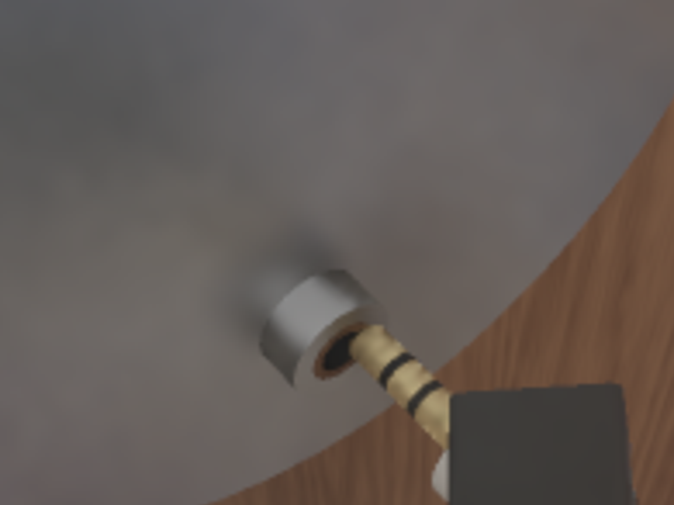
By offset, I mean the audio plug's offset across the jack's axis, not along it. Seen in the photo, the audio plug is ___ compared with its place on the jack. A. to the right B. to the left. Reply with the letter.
A

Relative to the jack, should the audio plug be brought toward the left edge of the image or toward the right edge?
It should be brought toward the left edge.

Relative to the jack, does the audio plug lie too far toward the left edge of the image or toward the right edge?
It lies too far toward the right edge.
